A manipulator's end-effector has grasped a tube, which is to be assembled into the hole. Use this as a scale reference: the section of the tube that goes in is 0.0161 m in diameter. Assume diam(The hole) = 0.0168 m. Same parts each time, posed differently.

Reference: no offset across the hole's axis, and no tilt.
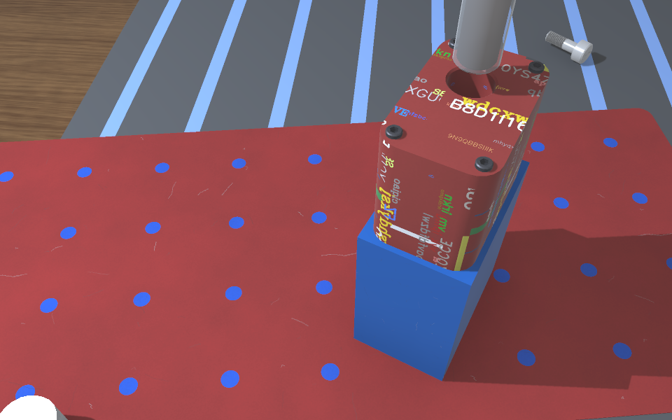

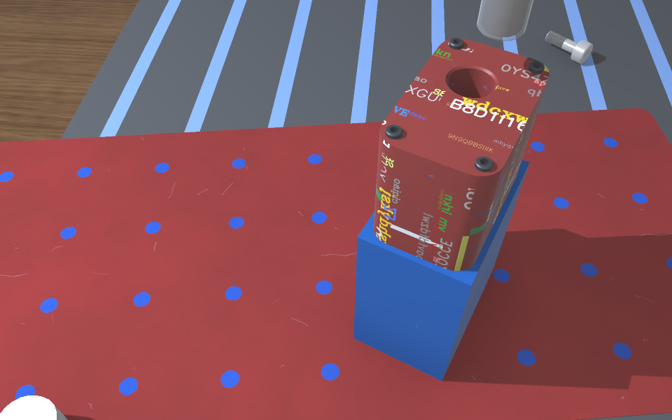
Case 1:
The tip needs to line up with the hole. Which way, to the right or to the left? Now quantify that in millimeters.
left, 5.6 mm

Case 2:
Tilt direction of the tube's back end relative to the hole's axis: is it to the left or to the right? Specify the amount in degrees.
0°

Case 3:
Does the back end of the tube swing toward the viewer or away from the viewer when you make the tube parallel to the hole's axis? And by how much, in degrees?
0°
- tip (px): (500, 28)

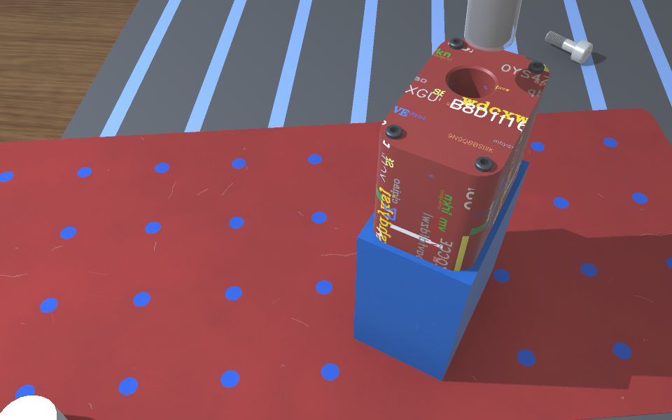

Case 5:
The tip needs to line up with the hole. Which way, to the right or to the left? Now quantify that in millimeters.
left, 2.6 mm

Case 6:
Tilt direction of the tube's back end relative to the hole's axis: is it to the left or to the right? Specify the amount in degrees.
left, 3°

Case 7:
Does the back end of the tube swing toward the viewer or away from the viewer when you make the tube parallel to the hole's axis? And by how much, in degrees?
0°
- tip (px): (488, 39)

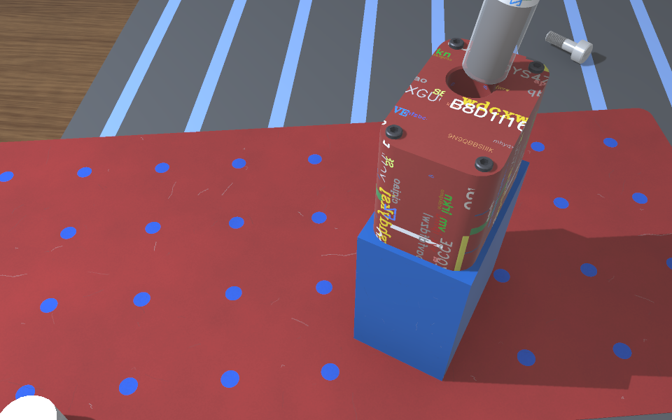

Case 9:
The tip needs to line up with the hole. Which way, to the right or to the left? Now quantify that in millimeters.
left, 3.3 mm

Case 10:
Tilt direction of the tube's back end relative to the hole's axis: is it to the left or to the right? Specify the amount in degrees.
right, 7°
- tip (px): (483, 70)

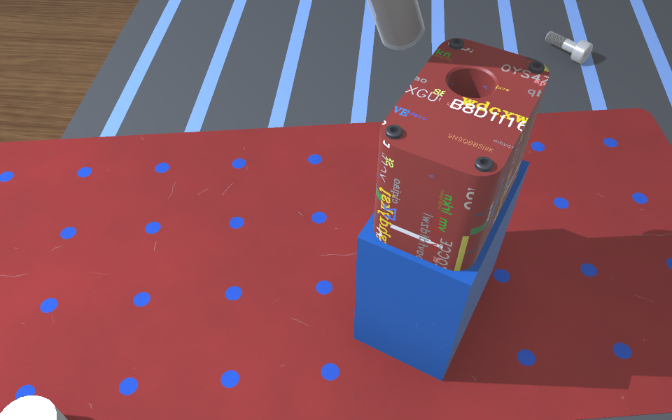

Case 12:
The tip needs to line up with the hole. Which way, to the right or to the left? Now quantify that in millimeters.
right, 26.3 mm

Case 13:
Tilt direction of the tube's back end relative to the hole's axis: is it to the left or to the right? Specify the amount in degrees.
left, 17°

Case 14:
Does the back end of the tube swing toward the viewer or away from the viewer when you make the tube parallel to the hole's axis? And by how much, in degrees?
away, 12°
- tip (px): (403, 35)

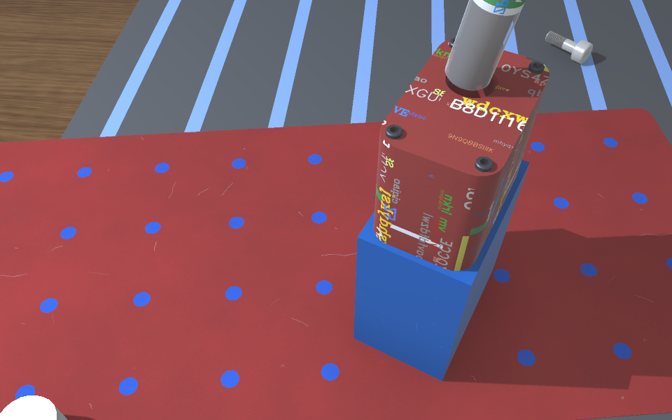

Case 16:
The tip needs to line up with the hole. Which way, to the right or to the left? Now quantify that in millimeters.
right, 2.0 mm

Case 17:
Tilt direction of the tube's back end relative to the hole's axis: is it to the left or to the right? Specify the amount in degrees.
right, 8°

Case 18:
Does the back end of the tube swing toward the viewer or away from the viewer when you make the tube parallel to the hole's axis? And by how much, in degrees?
0°
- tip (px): (466, 76)

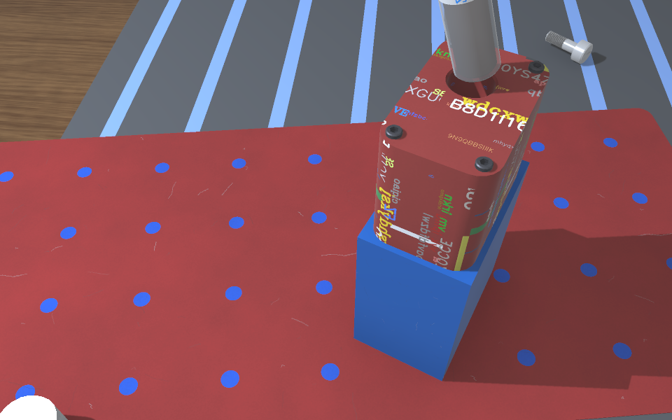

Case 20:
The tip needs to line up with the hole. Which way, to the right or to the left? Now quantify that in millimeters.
left, 1.0 mm

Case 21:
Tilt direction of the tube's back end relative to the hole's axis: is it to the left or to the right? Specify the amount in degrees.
left, 18°
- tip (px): (477, 68)

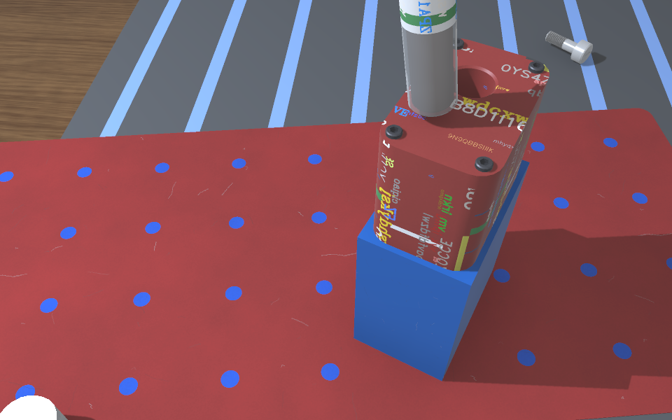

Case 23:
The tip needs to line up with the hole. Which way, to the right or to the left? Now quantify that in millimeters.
right, 11.5 mm

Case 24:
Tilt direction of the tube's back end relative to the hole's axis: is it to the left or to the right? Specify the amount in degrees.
left, 9°

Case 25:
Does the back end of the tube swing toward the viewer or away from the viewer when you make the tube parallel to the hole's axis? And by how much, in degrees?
toward, 1°
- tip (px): (432, 102)
